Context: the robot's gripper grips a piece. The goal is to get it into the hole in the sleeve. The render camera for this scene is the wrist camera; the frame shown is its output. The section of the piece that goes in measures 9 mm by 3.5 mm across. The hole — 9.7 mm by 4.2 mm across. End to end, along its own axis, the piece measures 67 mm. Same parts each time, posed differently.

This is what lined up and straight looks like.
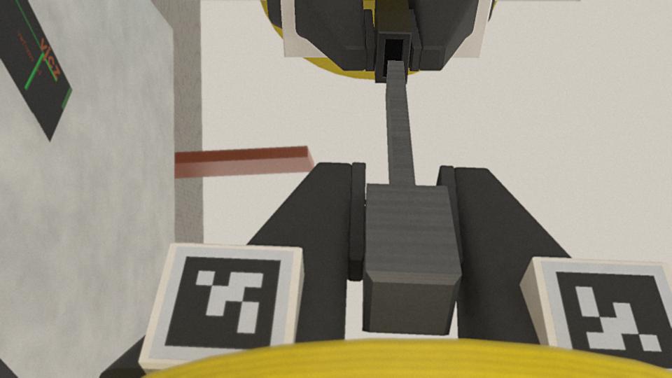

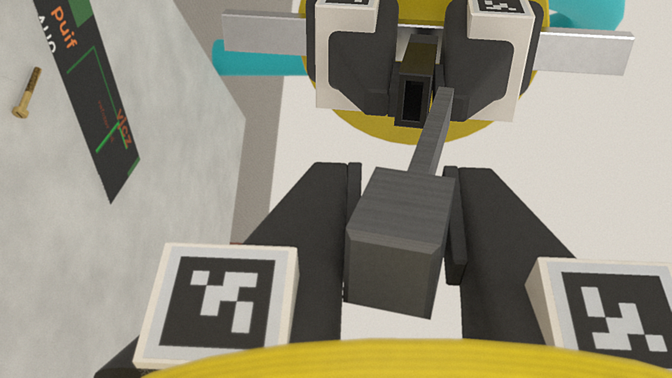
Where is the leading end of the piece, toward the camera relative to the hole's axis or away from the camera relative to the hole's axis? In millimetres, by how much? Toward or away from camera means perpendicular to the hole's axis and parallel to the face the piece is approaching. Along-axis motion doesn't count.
1.3 mm toward
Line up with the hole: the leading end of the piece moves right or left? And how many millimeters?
7.4 mm left
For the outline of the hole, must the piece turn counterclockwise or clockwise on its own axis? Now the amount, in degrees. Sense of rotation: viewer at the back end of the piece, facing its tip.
0°
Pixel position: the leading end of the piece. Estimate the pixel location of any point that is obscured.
(444, 105)
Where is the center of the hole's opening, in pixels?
(412, 101)
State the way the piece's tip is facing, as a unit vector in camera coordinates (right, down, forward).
[0.27, -0.47, 0.84]

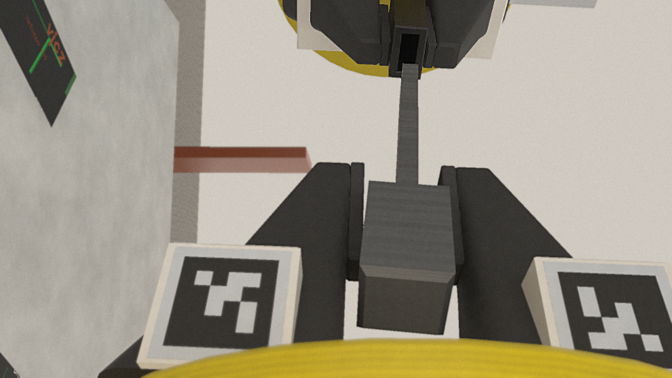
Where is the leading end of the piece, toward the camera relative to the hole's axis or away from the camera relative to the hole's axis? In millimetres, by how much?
1.6 mm away
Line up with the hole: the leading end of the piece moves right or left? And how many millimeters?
0.2 mm right
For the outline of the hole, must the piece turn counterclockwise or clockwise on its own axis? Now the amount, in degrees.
2° clockwise
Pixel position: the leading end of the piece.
(408, 81)
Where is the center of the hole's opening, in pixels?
(408, 54)
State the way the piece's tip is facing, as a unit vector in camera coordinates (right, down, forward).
[0.11, -0.60, 0.79]

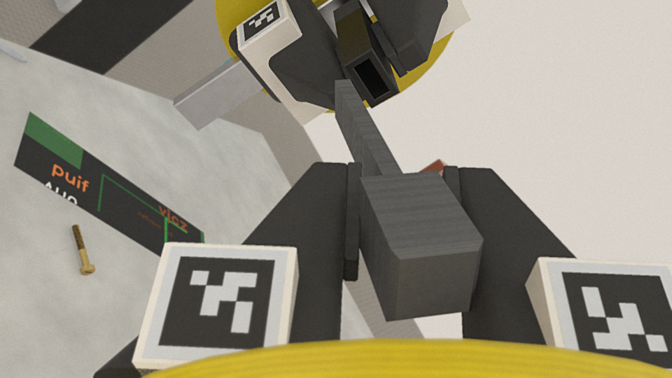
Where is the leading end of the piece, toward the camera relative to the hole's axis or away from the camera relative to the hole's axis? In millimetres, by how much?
0.4 mm away
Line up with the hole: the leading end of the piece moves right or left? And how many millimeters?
7.7 mm right
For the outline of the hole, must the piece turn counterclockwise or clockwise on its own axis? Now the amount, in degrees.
33° counterclockwise
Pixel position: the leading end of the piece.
(341, 97)
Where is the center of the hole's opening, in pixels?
(371, 79)
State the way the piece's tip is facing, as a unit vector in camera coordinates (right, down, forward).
[-0.18, -0.51, 0.84]

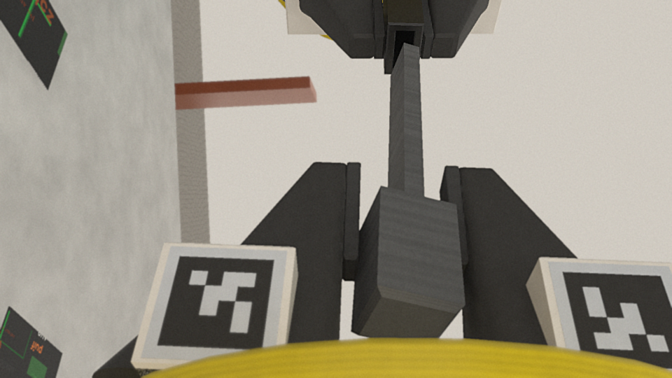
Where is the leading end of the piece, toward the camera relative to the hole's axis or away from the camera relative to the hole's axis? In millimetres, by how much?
0.0 mm
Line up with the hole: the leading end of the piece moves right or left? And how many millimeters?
0.1 mm left
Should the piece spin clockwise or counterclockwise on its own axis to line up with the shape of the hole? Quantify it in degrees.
15° counterclockwise
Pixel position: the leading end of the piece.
(404, 60)
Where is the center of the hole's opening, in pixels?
(403, 50)
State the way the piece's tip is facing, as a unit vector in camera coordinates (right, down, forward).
[0.08, -0.71, 0.70]

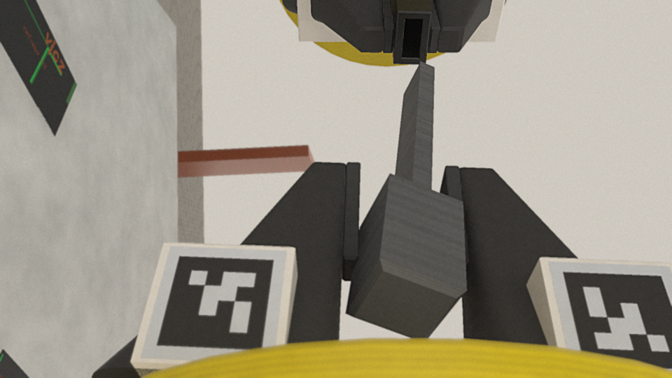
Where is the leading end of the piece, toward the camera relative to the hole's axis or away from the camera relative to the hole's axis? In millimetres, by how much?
4.5 mm away
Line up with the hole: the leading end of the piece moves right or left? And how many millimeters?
0.3 mm left
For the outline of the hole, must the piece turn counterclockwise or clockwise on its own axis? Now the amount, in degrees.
20° counterclockwise
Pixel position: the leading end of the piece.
(418, 80)
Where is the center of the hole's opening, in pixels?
(412, 39)
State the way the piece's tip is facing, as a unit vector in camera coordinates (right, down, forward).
[0.14, -0.61, 0.78]

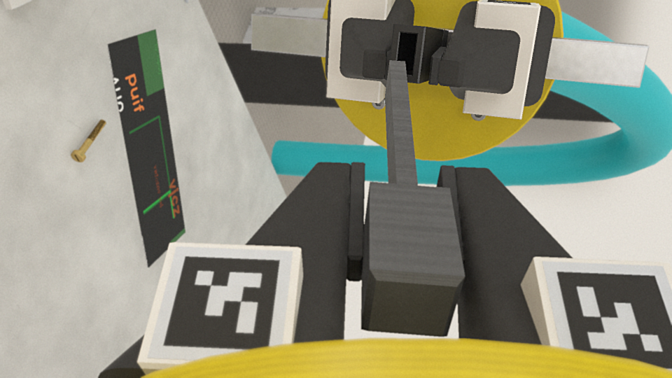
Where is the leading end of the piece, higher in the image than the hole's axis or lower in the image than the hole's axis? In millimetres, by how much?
5.2 mm lower
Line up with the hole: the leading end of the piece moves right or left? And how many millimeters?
0.1 mm right
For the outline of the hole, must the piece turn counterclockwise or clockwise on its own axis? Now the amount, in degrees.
3° counterclockwise
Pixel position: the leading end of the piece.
(394, 78)
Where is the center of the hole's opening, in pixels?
(406, 53)
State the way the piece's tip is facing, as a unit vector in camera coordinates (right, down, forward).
[0.05, -0.62, 0.78]

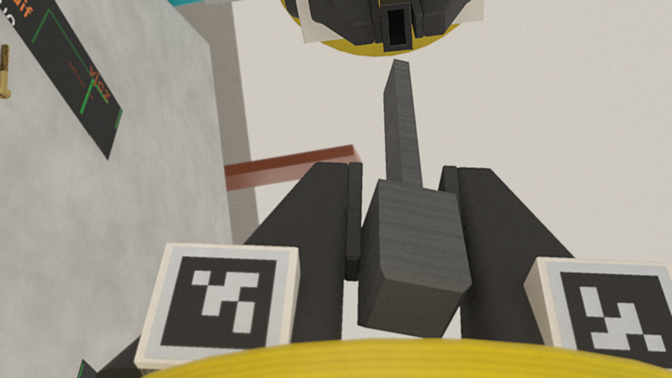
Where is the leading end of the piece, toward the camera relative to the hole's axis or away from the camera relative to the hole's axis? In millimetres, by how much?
1.2 mm toward
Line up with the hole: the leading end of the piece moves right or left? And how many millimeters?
1.2 mm right
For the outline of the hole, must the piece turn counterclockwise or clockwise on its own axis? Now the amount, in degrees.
20° counterclockwise
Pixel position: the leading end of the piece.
(395, 77)
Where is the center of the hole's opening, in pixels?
(396, 28)
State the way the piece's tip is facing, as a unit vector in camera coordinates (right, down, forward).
[0.04, -0.63, 0.78]
